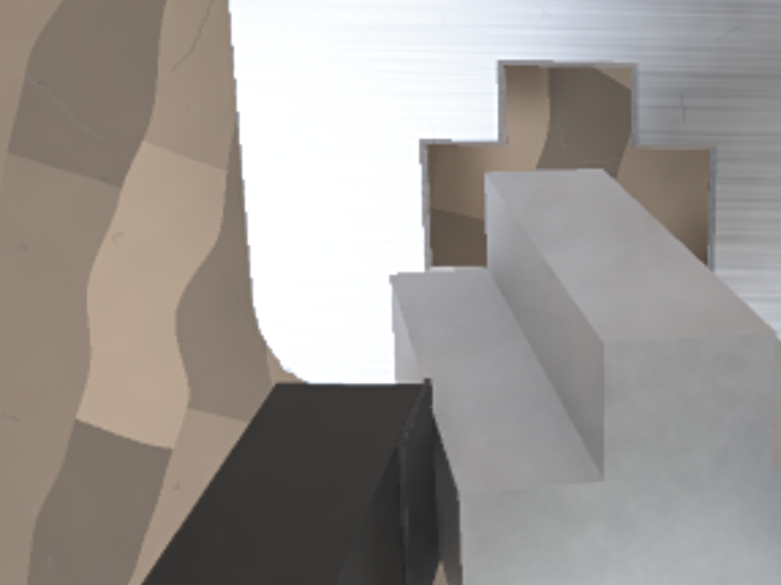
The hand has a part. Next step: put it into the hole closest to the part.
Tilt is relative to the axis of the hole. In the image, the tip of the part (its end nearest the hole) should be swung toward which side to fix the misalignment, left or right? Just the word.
right
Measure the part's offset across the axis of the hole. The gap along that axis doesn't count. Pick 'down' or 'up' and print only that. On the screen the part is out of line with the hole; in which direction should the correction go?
up
